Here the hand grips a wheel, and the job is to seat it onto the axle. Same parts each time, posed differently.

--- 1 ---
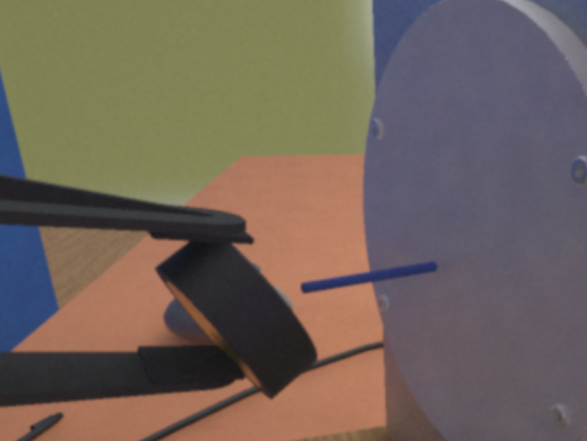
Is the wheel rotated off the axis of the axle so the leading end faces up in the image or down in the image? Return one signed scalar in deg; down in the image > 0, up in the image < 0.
-29
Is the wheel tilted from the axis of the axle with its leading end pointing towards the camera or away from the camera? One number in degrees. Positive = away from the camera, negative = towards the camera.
-5
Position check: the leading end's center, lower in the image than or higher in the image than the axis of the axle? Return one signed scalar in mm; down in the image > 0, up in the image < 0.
0
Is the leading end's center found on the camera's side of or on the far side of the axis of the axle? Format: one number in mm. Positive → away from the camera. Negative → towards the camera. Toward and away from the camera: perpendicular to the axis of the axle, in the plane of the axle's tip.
1
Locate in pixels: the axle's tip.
(301,288)
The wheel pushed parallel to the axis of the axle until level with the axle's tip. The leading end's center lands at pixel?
(301,290)
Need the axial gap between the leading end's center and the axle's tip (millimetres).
11 mm

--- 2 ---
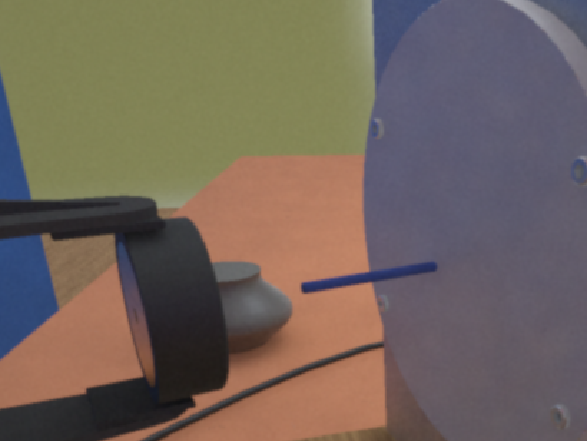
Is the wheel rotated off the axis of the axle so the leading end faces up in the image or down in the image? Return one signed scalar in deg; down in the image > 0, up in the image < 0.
0
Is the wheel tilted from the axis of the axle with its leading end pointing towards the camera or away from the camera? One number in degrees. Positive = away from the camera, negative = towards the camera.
0
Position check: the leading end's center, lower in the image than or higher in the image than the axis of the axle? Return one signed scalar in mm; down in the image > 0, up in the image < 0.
0
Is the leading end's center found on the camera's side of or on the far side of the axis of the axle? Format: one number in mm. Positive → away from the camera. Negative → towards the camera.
0
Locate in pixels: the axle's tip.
(301,288)
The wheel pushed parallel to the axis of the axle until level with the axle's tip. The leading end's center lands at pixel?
(301,288)
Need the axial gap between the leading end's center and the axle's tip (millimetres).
27 mm

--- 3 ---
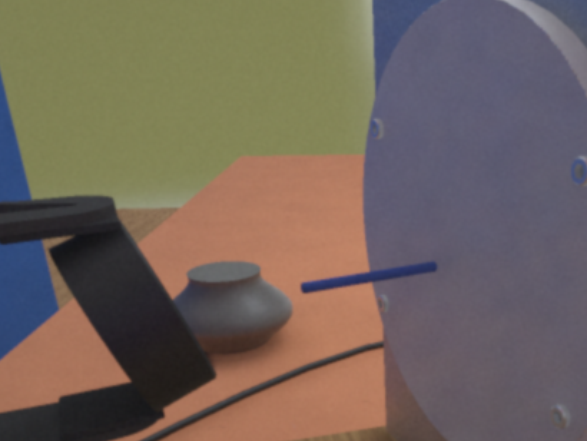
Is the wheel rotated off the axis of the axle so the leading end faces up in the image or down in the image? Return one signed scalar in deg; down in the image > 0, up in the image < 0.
-19
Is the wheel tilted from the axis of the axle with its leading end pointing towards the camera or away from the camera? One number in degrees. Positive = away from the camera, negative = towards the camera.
-7
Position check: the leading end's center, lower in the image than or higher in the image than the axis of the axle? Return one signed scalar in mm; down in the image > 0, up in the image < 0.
-3
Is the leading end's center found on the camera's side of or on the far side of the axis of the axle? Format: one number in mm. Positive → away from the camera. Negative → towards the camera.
-5
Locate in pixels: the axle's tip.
(301,288)
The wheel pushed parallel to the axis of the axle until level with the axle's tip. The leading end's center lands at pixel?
(305,277)
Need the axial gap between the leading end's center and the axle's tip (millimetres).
36 mm

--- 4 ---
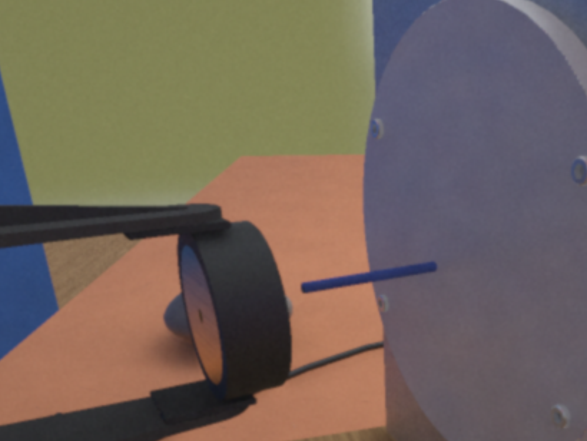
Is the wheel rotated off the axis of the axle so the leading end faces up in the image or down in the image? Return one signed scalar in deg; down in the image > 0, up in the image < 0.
0
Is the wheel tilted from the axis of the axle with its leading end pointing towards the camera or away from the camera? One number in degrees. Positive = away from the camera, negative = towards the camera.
0
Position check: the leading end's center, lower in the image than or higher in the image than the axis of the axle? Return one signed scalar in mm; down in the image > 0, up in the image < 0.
3
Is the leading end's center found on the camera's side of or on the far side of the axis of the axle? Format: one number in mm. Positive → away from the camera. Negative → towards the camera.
1
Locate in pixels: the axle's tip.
(301,288)
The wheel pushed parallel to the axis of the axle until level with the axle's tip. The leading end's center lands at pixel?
(303,298)
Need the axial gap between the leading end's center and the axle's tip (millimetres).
12 mm

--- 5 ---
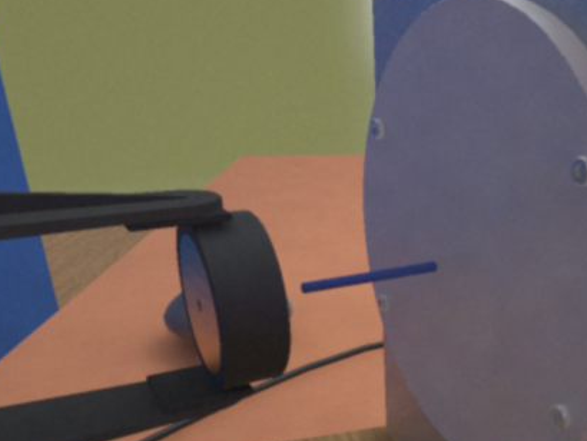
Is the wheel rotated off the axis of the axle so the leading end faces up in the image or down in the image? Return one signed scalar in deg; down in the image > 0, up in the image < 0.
0
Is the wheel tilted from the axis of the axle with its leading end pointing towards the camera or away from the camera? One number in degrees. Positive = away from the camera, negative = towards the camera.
0
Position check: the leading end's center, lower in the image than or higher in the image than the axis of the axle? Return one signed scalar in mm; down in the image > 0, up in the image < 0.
0
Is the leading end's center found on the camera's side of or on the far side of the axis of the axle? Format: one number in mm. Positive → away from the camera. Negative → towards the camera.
0
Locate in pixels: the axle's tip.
(301,288)
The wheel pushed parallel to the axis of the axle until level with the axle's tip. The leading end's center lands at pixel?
(301,288)
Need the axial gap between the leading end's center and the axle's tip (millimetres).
11 mm

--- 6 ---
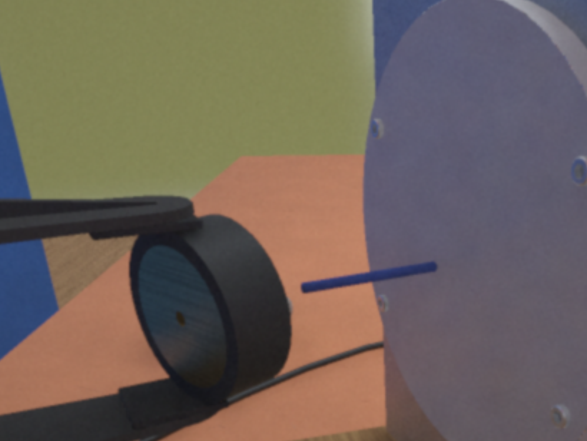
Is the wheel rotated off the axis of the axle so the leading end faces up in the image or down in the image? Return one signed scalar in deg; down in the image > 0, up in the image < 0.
-8
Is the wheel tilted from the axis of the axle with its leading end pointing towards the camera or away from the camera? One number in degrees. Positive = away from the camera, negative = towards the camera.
19
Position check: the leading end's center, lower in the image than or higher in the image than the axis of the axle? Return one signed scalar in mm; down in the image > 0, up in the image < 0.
0
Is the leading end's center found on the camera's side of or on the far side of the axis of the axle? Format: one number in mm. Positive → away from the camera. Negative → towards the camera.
-2
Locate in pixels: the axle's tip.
(301,288)
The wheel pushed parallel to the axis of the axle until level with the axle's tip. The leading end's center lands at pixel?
(304,288)
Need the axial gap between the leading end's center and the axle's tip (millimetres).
19 mm

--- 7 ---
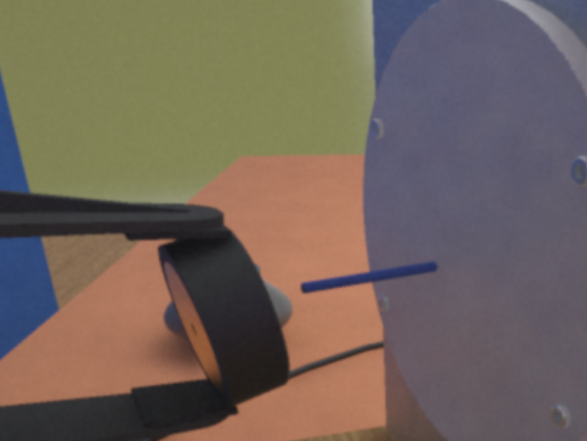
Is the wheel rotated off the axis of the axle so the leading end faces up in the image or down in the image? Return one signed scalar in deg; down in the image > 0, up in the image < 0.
-10
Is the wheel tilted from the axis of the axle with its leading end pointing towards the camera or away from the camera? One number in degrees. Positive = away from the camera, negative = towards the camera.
-2
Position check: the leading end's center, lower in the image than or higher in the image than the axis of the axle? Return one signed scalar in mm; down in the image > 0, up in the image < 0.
3
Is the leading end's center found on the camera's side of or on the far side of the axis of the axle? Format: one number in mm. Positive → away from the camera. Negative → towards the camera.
1
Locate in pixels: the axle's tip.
(301,288)
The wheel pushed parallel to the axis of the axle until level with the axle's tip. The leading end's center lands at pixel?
(303,298)
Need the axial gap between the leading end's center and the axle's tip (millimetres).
14 mm

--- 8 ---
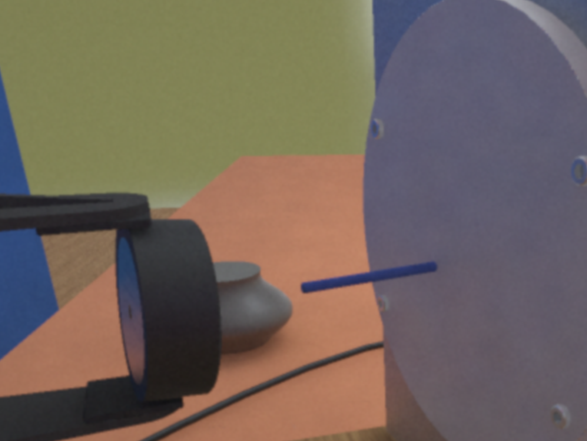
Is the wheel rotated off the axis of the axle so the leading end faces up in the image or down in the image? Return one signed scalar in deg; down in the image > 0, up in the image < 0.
6
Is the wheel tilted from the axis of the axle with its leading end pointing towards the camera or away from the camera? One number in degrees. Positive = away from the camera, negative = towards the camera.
2
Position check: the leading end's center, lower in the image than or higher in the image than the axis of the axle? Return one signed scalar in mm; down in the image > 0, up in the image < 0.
1
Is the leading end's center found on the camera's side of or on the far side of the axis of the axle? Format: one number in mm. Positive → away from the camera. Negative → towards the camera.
1
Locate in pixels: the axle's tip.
(301,288)
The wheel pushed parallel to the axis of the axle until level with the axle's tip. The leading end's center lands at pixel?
(301,291)
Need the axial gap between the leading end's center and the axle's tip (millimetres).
29 mm
